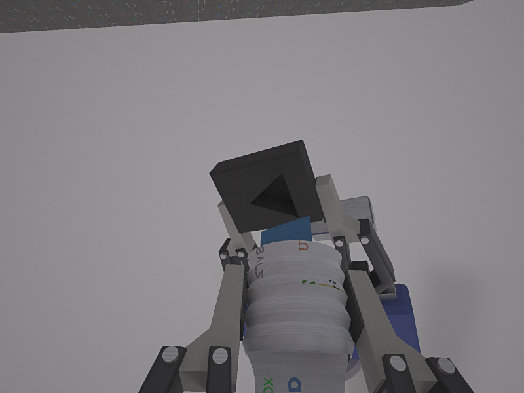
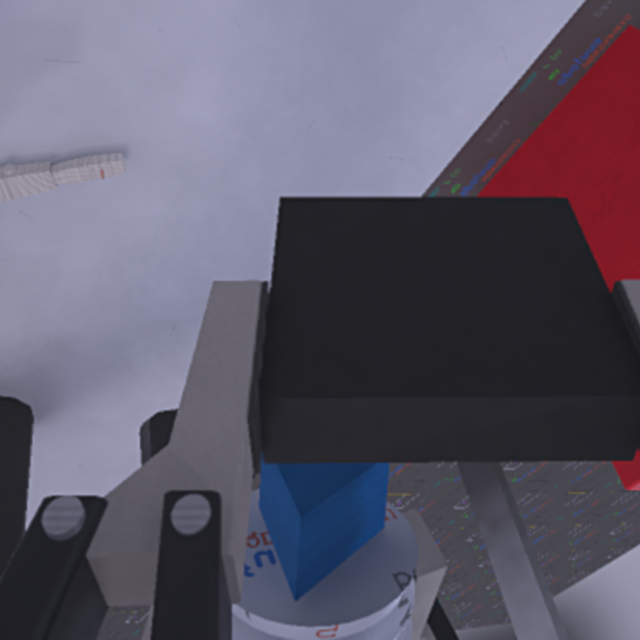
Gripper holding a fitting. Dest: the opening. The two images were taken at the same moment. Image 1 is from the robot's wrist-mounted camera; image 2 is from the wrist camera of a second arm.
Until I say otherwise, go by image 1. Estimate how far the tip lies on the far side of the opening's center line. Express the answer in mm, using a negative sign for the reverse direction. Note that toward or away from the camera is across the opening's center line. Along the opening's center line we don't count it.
-5

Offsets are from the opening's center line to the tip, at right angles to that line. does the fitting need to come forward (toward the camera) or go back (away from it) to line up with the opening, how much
back, 5 mm

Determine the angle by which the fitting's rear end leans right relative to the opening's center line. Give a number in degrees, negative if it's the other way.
16

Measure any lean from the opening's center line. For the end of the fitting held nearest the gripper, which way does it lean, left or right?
right

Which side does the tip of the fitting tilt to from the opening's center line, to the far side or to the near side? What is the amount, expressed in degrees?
Near side, 19 deg

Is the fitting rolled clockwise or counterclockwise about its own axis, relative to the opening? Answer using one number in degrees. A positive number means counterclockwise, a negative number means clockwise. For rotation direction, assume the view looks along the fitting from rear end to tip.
-19

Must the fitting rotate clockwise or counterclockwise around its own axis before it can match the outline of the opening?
Counterclockwise
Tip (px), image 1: [292, 230]
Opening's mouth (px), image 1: [276, 198]
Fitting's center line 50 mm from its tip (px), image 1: [297, 343]
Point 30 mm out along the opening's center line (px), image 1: [264, 230]
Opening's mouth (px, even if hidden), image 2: [392, 357]
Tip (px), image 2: [317, 468]
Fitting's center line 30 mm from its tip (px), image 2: [309, 603]
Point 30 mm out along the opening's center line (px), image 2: [385, 456]
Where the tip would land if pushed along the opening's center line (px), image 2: [316, 372]
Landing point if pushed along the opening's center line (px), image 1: [300, 199]

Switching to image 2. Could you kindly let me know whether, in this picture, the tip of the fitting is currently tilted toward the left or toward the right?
The tip is tilted toward the right.

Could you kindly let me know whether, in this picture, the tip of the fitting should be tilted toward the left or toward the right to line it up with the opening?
The tip should be tilted toward the left.

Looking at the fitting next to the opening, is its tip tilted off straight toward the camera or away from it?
Its tip is tilted off away from the camera.

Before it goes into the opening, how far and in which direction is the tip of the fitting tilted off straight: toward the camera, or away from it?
24° away from the camera
